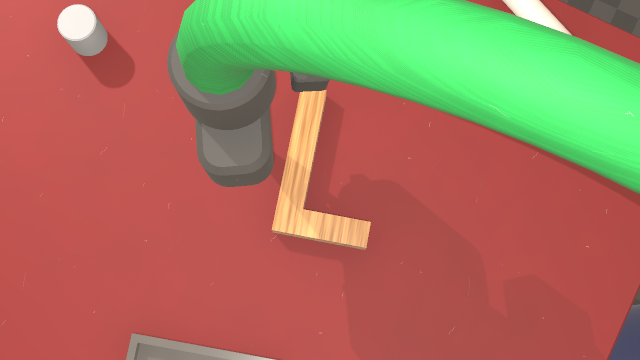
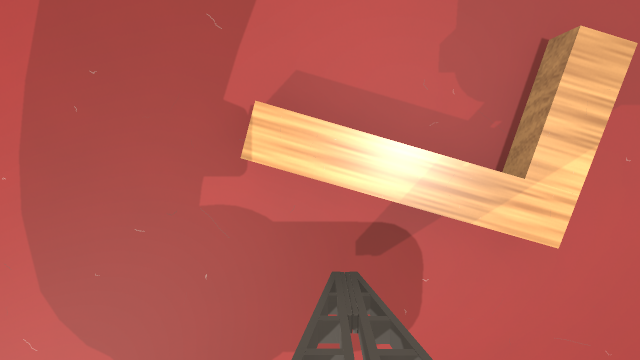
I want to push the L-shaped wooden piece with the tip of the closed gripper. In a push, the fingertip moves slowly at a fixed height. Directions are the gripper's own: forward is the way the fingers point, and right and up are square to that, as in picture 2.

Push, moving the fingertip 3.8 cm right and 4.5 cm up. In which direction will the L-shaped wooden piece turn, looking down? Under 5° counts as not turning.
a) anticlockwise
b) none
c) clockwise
b

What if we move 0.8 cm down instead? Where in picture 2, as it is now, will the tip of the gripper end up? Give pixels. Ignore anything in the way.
(344, 298)

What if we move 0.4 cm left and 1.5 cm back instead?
(336, 297)

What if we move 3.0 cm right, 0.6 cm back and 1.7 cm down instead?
(422, 329)

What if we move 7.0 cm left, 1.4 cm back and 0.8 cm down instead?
(151, 314)
